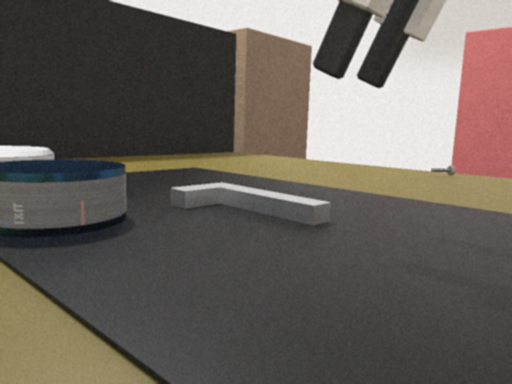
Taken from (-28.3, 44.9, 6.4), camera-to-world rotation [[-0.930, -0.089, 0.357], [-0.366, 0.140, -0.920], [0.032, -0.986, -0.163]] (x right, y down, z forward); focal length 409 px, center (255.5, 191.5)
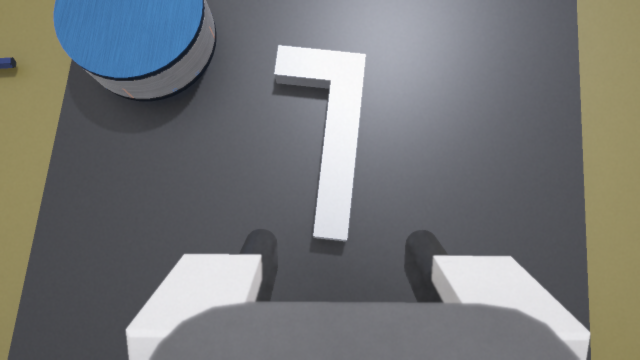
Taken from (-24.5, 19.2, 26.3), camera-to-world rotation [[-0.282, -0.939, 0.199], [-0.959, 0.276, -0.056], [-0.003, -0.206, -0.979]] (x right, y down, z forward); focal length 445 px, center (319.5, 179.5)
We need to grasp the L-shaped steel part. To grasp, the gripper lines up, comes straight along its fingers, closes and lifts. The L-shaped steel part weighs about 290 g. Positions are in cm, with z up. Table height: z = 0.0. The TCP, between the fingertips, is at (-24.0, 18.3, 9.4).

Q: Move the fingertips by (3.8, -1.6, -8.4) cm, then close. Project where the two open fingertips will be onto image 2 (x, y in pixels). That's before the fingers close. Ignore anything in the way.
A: (301, 187) and (382, 188)

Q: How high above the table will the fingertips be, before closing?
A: 1.1 cm

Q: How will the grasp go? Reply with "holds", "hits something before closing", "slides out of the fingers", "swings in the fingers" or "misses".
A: holds

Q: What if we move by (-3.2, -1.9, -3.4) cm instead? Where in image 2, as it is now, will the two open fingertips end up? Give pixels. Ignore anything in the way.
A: (346, 316) and (454, 317)

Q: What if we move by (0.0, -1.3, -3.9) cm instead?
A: (312, 249) and (414, 249)

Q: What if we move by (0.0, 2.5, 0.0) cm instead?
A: (213, 272) and (339, 273)
